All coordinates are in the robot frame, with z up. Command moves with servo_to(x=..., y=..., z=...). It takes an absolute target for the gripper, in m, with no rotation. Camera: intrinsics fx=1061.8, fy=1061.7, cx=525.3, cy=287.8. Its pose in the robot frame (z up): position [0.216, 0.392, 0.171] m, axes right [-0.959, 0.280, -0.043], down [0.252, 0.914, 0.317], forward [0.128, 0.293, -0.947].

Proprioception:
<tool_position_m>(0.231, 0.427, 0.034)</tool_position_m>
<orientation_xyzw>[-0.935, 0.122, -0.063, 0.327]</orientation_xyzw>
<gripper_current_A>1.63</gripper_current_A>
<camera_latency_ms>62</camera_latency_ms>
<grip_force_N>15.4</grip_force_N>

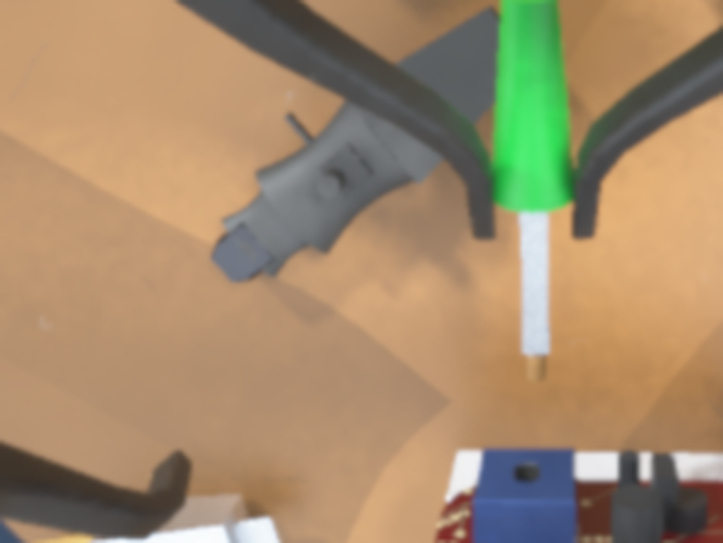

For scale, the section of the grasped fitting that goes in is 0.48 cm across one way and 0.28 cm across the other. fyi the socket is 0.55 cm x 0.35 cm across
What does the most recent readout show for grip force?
15.4 N
